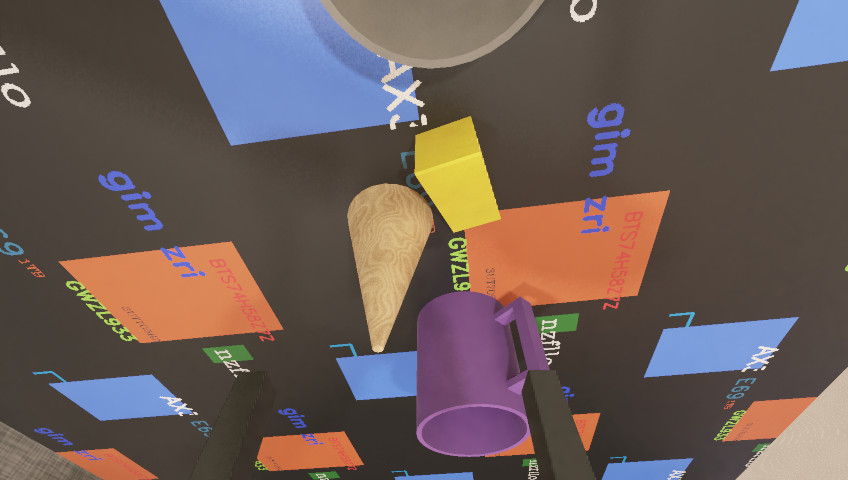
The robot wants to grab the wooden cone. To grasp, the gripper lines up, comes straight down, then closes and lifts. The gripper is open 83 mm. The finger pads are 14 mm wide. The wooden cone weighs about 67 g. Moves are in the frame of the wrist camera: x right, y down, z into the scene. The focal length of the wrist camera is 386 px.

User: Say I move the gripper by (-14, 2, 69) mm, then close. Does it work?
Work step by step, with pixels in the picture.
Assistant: Open fingertips: (298, 337) and (462, 336)
Their height above the table: 100 mm
Way in: clear.
The fingers overlap it by 7 mm from their tips.
Width at the pads: 8 mm
Once gripped, the pads press on it about 15° from head-on.
Weight: about 67 g
Center of mass: (387, 247), 0 mm horizontally from the middle of where it's gripped
The pads can hold that.
Answer: Yes

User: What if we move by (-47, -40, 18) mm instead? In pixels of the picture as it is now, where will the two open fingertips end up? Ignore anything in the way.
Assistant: (165, 259) and (387, 258)

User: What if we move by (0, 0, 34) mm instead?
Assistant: (304, 352) and (503, 351)

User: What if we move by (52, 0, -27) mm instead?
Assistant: (433, 421) and (752, 419)
